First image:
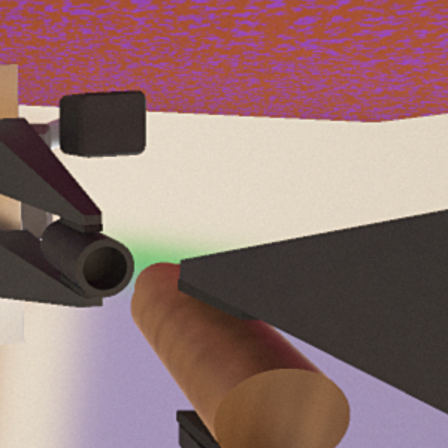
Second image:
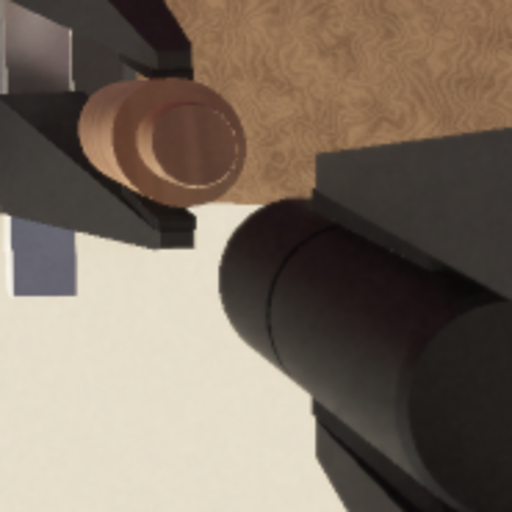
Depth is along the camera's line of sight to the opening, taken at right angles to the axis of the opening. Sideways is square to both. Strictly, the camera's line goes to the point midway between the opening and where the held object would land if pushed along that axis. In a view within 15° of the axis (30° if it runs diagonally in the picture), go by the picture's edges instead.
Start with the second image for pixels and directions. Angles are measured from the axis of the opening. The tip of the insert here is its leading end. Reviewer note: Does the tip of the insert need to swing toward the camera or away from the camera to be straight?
The tip needs to swing 13° away from the camera.
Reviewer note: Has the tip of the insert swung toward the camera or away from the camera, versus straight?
The tip has swung 13° toward the camera.
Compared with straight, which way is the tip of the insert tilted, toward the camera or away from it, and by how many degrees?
Toward the camera, 13°
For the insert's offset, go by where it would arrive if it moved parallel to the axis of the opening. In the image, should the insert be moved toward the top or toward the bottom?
Bottom
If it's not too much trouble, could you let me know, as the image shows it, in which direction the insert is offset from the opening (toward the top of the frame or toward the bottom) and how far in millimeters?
Toward the top of the frame, 7.6 mm
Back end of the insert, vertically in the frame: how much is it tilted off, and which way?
3°, down
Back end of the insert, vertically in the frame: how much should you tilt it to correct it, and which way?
3°, up
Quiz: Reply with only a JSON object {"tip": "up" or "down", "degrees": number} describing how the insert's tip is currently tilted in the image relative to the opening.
{"tip": "up", "degrees": 3}
